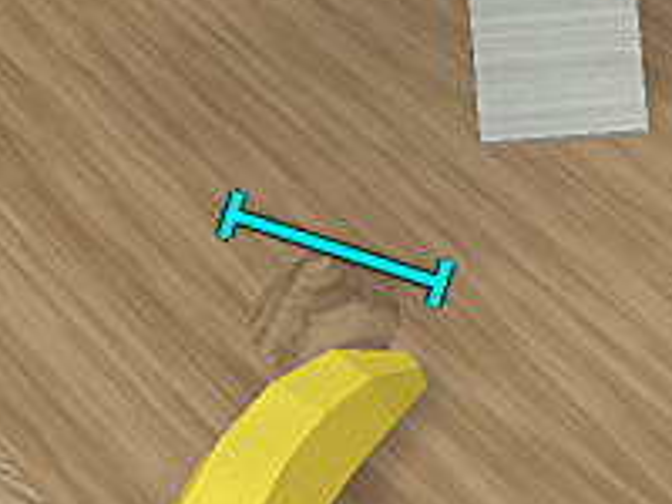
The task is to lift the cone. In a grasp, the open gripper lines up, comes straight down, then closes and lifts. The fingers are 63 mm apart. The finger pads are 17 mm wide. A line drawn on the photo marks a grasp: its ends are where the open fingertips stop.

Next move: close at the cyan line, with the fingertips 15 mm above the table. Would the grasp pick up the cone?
No.
